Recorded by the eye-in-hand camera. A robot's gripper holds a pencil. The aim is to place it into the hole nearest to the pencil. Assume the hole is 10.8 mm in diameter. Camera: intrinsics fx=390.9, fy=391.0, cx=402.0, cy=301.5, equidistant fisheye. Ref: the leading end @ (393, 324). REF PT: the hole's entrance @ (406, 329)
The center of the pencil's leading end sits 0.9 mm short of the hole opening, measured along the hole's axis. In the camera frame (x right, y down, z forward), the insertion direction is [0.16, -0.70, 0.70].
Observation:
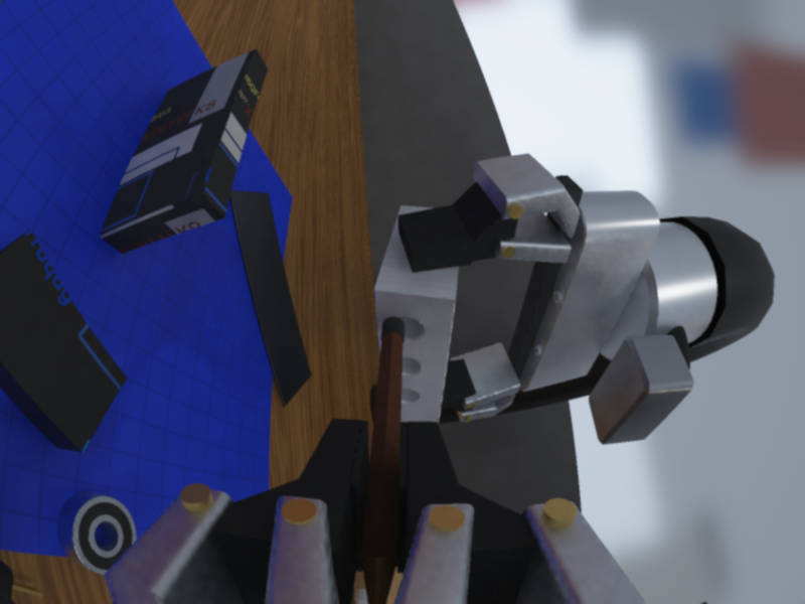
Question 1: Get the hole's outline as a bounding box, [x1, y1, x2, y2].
[390, 318, 423, 340]

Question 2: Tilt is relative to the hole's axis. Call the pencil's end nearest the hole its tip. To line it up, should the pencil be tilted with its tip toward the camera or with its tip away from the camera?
Tilt it 16° with its tip toward the camera.

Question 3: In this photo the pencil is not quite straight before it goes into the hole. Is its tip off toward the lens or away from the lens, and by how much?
Away from the lens, 16°

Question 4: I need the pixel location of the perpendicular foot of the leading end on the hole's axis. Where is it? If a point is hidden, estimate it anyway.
(406, 331)

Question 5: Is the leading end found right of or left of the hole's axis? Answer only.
left

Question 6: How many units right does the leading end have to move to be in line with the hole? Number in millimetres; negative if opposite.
4.5

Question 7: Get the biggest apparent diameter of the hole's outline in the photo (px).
33 px

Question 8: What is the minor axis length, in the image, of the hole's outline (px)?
21 px

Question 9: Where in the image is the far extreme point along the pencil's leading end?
(392, 330)

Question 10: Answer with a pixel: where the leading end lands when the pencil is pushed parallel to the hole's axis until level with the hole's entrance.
(394, 322)

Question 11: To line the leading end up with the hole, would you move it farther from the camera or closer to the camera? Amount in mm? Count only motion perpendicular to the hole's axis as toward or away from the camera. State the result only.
farther, 2.1 mm

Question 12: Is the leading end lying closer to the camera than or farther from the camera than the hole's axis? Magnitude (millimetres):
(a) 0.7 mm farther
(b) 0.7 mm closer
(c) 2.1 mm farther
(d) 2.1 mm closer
d

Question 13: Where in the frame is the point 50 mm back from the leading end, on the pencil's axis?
(385, 450)

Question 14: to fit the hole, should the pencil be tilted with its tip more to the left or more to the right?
right

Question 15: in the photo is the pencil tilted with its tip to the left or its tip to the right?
left

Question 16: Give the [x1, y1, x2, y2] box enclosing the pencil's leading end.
[385, 317, 401, 331]

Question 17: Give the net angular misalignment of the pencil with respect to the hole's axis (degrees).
17 degrees
